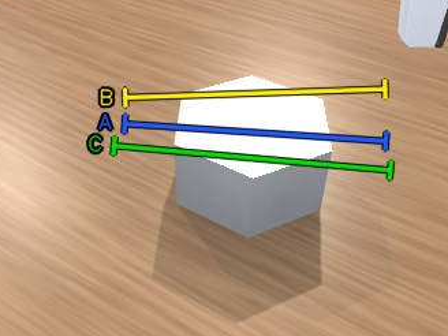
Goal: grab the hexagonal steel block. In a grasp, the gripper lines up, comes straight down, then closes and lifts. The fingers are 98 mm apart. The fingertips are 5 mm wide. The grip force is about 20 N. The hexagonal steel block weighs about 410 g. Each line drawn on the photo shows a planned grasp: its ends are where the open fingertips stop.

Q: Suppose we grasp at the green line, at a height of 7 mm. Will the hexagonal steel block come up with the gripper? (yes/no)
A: yes
